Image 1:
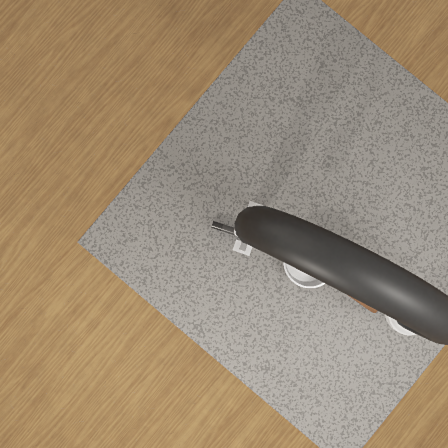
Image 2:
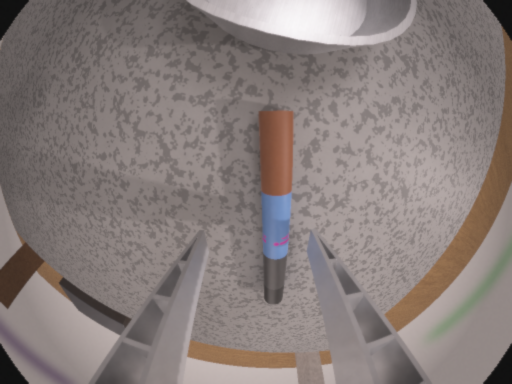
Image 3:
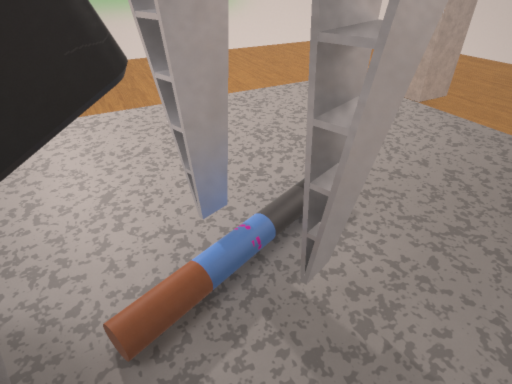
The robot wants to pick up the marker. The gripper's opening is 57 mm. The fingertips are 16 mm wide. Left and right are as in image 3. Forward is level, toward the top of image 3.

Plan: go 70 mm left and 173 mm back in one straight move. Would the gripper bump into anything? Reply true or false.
true
